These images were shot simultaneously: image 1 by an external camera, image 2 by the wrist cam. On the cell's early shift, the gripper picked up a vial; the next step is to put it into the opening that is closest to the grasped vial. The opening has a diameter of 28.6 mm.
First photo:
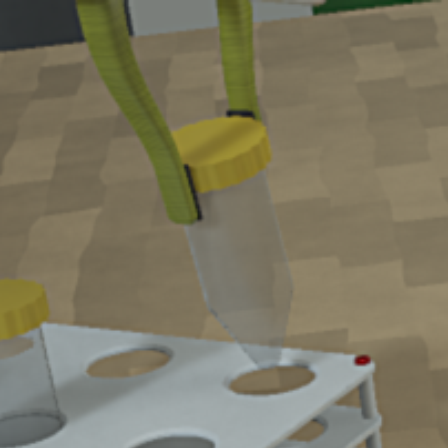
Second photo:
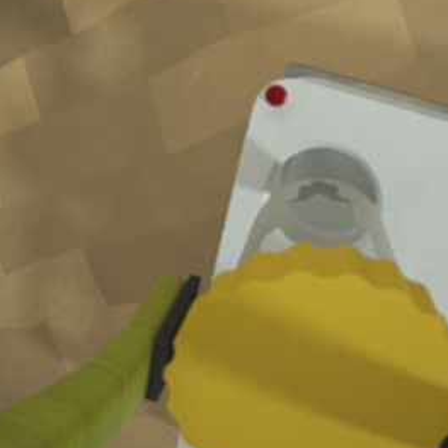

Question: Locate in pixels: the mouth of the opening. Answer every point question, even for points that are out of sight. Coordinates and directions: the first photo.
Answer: (271, 376)
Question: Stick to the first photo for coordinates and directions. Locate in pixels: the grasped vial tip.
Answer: (269, 364)
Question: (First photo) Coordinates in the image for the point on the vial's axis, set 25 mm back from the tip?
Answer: (250, 295)
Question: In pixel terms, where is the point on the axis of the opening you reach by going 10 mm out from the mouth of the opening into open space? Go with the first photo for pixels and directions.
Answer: (267, 347)
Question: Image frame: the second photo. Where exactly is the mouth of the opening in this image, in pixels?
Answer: (321, 202)
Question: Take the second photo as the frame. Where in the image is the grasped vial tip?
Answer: (319, 207)
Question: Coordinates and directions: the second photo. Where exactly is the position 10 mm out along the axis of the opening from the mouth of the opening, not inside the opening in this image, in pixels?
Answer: (314, 212)
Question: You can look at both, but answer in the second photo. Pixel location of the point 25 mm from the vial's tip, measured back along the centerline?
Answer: (318, 244)
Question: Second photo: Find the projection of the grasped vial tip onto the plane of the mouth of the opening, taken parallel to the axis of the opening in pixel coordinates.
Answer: (321, 203)
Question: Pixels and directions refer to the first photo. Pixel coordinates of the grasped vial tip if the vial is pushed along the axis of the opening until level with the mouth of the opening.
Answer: (271, 377)
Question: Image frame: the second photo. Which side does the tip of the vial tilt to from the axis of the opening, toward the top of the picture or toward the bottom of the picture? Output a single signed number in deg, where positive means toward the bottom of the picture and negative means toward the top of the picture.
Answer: -2
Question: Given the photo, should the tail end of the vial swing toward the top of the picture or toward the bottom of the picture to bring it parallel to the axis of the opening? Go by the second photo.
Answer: Up
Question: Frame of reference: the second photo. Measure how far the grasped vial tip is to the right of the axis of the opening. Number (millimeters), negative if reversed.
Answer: 0
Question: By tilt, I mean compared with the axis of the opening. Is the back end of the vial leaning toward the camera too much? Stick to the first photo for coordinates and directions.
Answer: Yes
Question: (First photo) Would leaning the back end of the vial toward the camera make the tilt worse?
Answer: Yes
